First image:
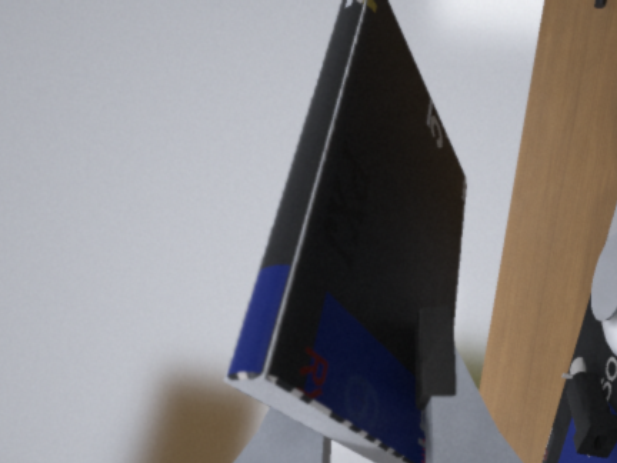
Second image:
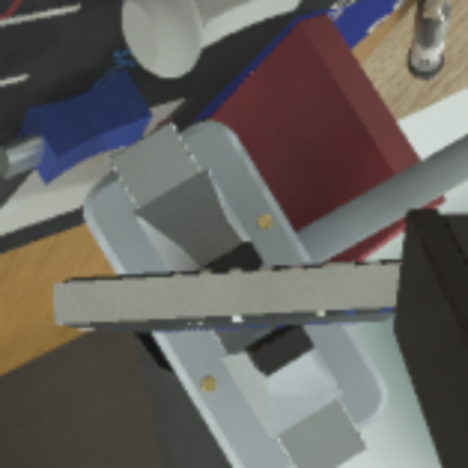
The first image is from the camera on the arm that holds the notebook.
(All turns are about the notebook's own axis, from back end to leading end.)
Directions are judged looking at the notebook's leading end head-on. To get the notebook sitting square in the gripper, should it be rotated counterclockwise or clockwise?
counterclockwise
